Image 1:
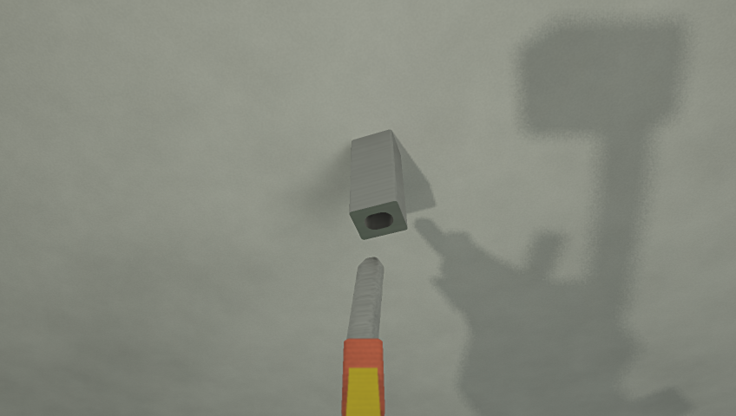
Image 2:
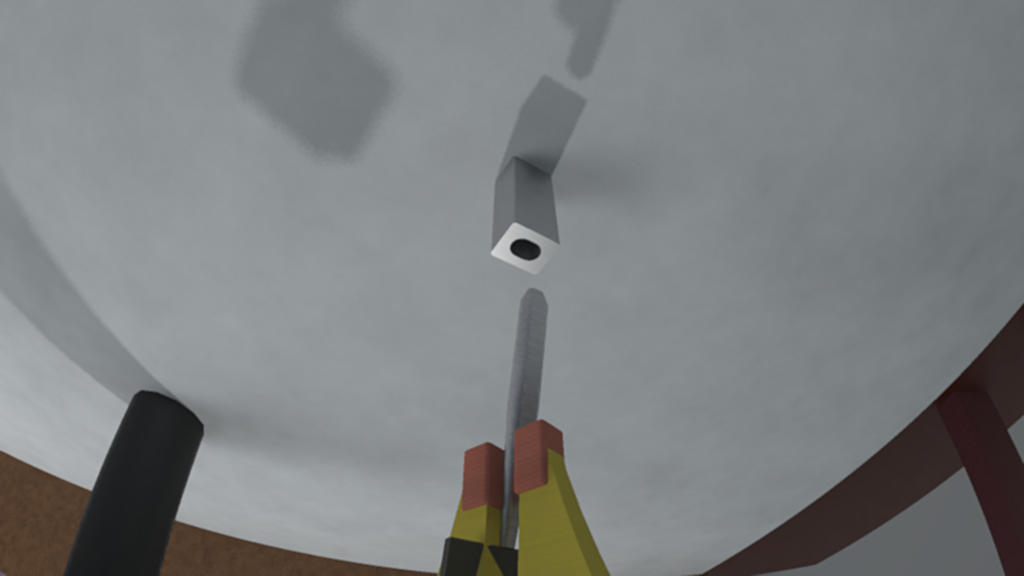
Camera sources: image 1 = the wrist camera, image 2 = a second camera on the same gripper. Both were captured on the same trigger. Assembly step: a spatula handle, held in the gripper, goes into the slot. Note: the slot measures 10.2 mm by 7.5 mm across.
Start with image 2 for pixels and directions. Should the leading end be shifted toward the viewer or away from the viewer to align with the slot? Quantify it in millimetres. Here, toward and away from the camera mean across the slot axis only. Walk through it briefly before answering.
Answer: Image 2: leading end at (535, 292), slot at (525, 249)
Image 1: leading end at (371, 261), slot at (378, 221)
Let g be the gap along the axis, d the offset away from image 2's camera, and s the offset to the right in image 2
s ≈ 2.4 mm
In image 2 it looks 12.3 mm out along the axis: 0.62 g + 0.78 d - 0.01 s = 12.3
In image 1 it looks 12.9 mm out along the axis: 0.69 g - 0.46 d + 0.56 s = 12.9
Solving: g = 17.8 mm, d = 1.6 mm
So: 1.6 mm toward
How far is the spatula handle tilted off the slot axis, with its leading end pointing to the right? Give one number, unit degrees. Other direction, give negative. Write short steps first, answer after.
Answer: Leading end at (535, 292)
50 mm back along its center line: (516, 464)
If it were straight, that would be at (542, 448)
The difference has a component of 26.9 px to the left
At about 4.38 px/mm, that's 26.9 / 4.38 = 6.1 mm
Its back end leans asin(6.1 / 50) = 7° that way, so its leading end points to the right
So: 7
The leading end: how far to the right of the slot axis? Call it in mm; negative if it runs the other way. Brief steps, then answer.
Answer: Leading end at (535, 292), slot at (525, 249)
Gap along the axis ≈ 17.8 mm
Pushed straight in, it lands at (533, 253)
Its miss has a component of 7.7 px to the right
Scale that way ≈ 3.22 px/mm
Offset = 7.7 / 3.22 = 2.4 mm
So: 2.4
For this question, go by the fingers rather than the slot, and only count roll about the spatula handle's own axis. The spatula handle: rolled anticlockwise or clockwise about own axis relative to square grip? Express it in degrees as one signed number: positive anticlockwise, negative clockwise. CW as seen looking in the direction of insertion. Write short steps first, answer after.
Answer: Across its leading end, its midline runs from (528, 288) to (542, 296)
Square in the fingers, that would run from (529, 288) to (540, 296)
So it's rolled about 15° anticlockwise
So: 15
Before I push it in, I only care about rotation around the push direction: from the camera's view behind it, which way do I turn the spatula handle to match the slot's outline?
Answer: Counterclockwise
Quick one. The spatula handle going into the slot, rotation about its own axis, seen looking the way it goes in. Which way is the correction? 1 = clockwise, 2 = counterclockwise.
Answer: 2
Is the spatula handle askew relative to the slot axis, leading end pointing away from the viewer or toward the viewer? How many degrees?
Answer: 11° toward
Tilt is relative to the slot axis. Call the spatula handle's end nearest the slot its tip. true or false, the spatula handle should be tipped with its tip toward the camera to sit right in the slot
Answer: false
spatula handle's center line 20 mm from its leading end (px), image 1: (366, 303)
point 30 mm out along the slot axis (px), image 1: (381, 290)
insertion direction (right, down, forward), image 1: [0.00, -0.68, 0.73]
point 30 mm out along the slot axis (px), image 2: (527, 320)
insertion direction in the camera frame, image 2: [0.00, -0.68, 0.73]
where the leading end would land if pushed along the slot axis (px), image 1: (370, 223)
